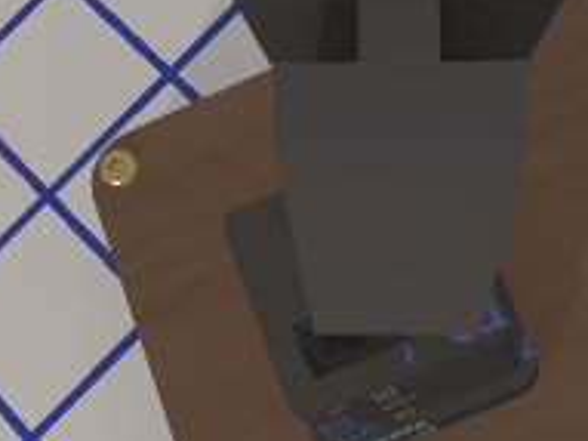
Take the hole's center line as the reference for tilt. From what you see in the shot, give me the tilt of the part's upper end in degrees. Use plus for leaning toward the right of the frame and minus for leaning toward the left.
9°
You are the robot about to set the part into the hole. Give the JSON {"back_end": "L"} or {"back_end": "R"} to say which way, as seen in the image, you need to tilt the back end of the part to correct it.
{"back_end": "L"}
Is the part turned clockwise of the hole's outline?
Yes.
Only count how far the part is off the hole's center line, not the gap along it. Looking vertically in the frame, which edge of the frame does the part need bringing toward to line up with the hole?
The bottom edge
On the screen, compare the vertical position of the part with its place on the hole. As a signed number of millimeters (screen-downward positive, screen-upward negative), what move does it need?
+2 mm
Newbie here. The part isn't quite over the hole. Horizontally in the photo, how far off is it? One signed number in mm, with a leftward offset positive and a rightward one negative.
-5 mm
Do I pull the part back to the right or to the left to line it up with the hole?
left
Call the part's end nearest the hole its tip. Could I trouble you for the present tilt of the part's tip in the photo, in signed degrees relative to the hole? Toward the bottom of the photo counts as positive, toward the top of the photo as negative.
+2°
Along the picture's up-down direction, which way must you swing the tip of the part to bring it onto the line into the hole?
Upward
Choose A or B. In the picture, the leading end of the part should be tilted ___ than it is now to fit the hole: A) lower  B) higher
B
